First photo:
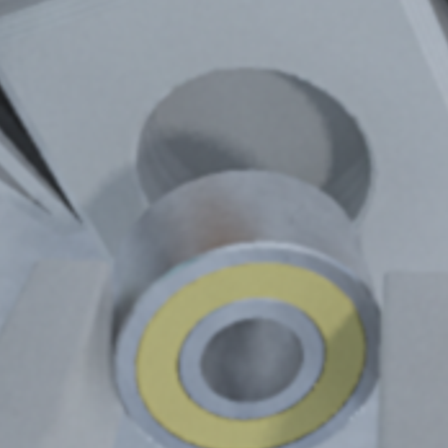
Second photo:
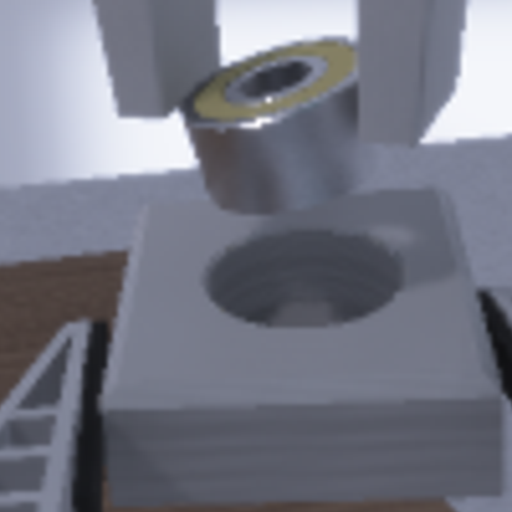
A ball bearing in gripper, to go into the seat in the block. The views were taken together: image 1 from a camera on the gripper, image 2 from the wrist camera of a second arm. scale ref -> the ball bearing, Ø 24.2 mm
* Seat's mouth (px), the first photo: (252, 171)
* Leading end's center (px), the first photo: (239, 280)
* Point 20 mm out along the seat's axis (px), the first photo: (229, 304)
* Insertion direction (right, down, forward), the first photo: [0.06, -0.44, 0.89]
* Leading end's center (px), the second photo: (302, 164)
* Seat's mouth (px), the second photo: (303, 273)
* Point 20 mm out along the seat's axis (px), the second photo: (295, 129)
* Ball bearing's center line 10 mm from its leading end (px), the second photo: (279, 91)
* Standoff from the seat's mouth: 14.4 mm
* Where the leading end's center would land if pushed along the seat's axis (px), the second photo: (307, 265)
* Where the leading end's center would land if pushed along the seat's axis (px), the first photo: (255, 187)
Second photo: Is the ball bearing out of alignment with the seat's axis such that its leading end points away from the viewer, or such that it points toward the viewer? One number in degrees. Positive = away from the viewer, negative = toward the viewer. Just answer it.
-1
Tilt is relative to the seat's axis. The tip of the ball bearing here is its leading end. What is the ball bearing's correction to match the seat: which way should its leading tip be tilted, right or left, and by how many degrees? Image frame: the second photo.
Left, 13 degrees
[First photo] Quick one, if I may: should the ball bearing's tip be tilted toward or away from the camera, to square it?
Toward
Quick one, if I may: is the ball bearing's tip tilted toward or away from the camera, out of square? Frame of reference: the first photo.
Away
